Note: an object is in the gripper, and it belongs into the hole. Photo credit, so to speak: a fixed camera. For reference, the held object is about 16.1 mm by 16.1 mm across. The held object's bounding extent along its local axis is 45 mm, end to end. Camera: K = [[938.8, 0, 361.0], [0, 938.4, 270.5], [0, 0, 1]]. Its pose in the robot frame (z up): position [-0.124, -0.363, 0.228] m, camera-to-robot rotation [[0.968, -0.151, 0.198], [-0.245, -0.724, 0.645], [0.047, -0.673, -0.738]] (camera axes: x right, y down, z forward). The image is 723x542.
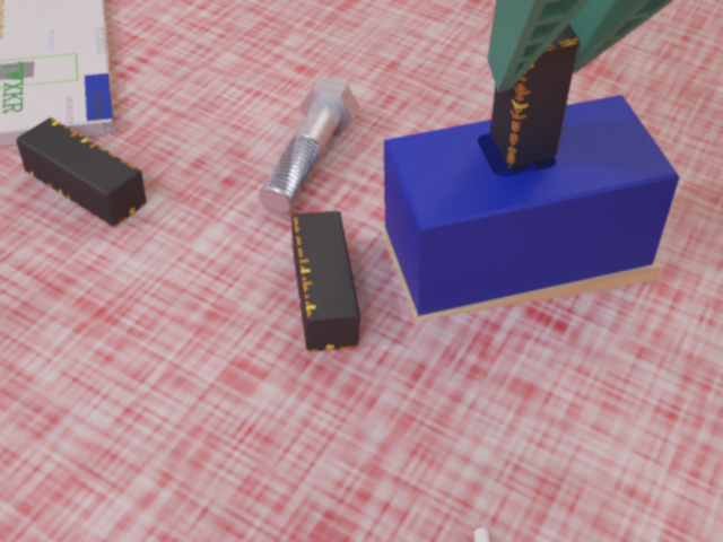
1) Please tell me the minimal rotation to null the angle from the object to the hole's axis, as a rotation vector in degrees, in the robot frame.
[-6, 2, 0]
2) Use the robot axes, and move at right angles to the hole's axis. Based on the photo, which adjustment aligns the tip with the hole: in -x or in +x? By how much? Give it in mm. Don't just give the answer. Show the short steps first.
Move right ≈ -1.7 mm, along [0.90, -0.43, 0.07]
Move away from the camera ≈ -0.8 mm, along [0.42, 0.90, 0.03]
x: -1.7 × 0.9 + -0.8 × 0.42 = -1.9 mm
=> -x, 1.9 mm
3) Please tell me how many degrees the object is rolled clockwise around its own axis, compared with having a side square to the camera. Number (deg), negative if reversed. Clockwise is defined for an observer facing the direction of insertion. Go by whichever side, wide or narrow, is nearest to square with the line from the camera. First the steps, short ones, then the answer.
Across its tip, its midline runs from (499, 150) to (545, 137)
Square to the camera, that would run from (498, 140) to (548, 147)
So it's rolled about 29° counterclockwise
=> -29
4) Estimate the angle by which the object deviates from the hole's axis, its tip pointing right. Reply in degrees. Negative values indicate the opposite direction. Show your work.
Tip at (522, 144)
30 mm back along its center line: (534, 70)
If it were straight, that would be at (533, 62)
The difference has a component of 1.6 px right
At about 3.64 px/mm, that's 1.6 / 3.64 = 0.4 mm
Its rear end leans asin(0.4 / 30) = 1° that way, so its tip points left
=> -1
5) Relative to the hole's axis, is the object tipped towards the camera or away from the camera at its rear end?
towards
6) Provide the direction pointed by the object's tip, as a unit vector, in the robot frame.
[0.11, 0.10, -0.99]
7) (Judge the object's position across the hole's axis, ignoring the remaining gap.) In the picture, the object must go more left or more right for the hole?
More left
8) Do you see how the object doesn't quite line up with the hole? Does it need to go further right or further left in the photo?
It needs to go further left.
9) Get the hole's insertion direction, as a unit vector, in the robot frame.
[0.08, 0.00, -1.00]
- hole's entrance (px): (516, 150)
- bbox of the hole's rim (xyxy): [474, 124, 559, 178]
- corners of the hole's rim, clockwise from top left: (474, 136), (535, 124), (559, 166), (496, 178)
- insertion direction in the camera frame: [0.03, 0.66, 0.75]
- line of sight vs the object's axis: 43°
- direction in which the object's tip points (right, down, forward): [0.04, 0.57, 0.82]
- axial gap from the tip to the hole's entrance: 2.3 mm
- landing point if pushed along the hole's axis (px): (522, 149)
